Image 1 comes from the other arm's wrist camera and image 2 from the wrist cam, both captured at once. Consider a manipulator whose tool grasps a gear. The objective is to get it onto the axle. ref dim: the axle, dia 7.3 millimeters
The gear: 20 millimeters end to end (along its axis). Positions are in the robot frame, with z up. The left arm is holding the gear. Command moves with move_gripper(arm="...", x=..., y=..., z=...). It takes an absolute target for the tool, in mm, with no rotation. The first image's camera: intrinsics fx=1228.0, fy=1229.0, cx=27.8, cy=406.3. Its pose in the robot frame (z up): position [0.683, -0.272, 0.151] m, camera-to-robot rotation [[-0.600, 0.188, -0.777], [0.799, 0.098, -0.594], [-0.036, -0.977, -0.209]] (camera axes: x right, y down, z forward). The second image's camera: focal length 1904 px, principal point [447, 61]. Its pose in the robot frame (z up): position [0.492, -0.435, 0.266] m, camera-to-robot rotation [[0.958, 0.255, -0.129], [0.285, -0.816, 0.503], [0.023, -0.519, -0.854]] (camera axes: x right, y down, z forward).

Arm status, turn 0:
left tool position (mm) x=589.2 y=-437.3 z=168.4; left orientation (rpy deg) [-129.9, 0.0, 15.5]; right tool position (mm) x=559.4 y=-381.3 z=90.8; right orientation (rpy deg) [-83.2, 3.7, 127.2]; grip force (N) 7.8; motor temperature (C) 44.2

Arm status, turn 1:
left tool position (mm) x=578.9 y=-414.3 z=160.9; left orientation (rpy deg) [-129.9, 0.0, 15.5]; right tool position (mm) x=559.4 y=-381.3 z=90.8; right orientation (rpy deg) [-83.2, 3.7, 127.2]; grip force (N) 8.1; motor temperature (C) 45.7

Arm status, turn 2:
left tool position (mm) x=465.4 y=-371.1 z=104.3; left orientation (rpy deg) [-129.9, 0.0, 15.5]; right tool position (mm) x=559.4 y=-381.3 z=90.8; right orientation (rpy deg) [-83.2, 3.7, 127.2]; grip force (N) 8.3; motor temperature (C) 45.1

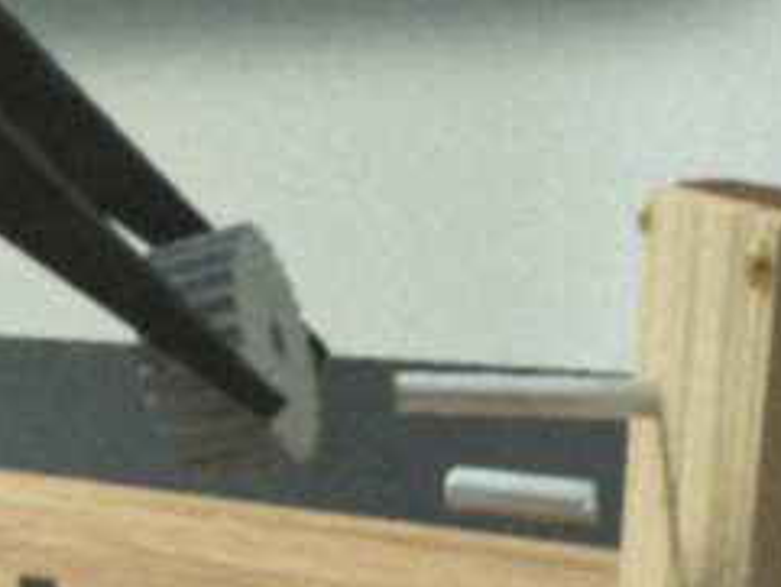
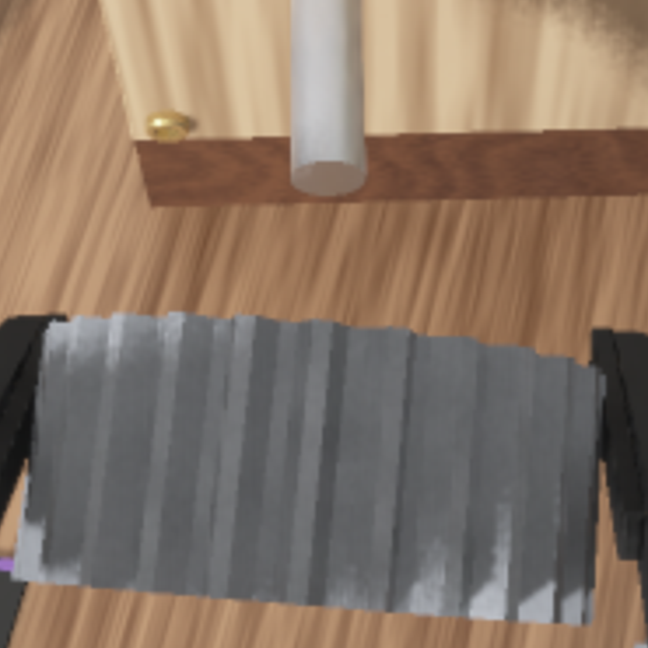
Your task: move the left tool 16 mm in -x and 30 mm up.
move_gripper(arm="left", x=449.4, y=-371.1, z=134.3)
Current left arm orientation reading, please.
[-129.9, 0.0, 15.5]
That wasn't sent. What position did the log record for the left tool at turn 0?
x=589.2 y=-437.3 z=168.4
